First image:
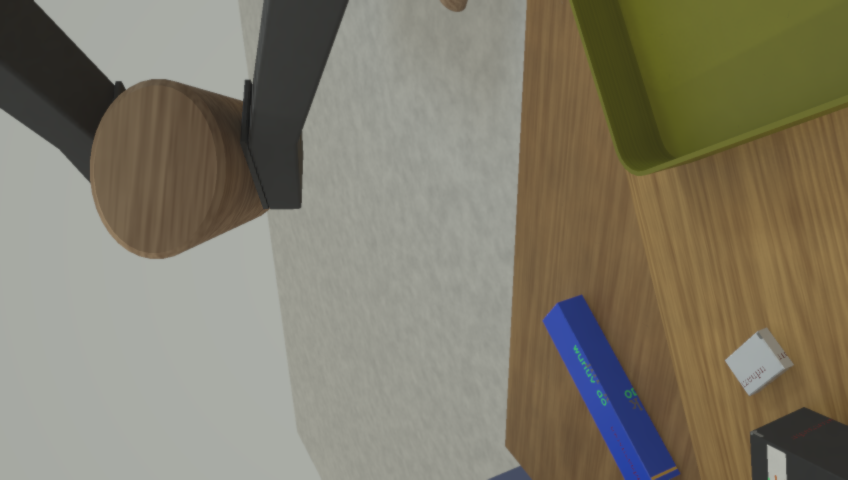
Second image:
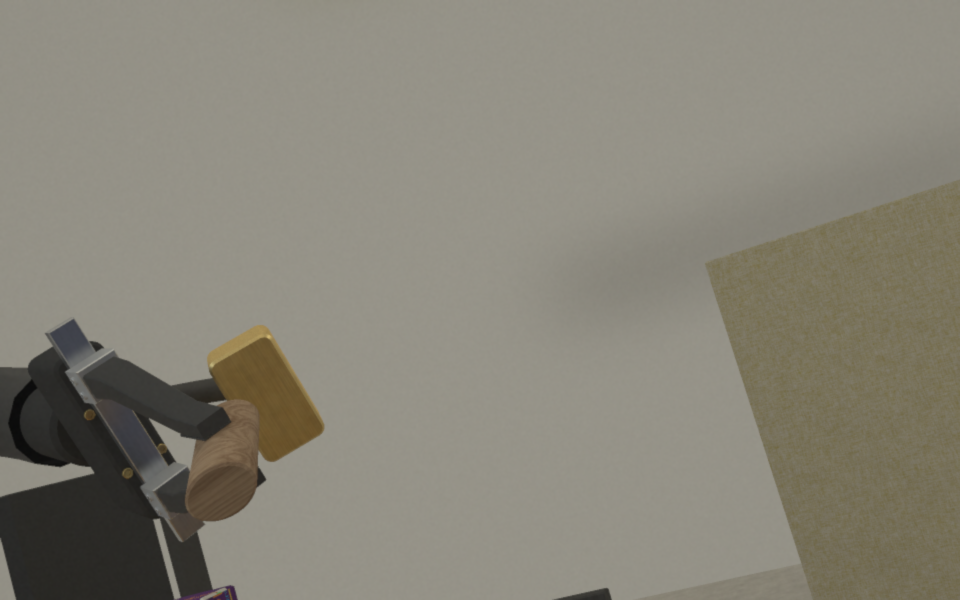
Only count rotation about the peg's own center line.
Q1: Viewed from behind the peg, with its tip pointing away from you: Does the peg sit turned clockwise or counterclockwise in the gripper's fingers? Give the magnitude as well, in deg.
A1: 7° clockwise
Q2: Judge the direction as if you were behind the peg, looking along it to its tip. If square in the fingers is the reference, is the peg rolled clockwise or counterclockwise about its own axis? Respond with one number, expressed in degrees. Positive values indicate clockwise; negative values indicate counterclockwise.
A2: +7
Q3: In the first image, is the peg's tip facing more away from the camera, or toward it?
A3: away
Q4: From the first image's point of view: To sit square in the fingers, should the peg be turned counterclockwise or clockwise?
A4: counterclockwise
